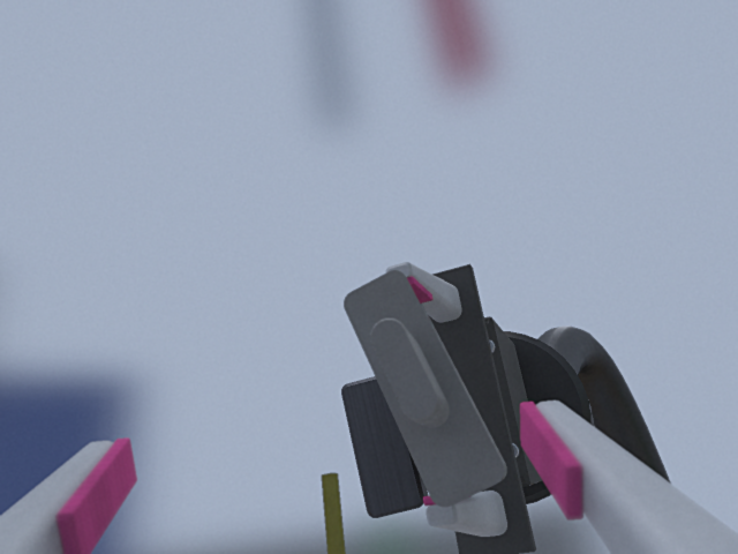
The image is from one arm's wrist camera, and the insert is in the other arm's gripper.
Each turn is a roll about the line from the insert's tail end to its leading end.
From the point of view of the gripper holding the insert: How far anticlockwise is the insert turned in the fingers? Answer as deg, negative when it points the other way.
-16

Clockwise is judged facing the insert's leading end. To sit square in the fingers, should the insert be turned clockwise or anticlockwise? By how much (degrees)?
Clockwise, 16°
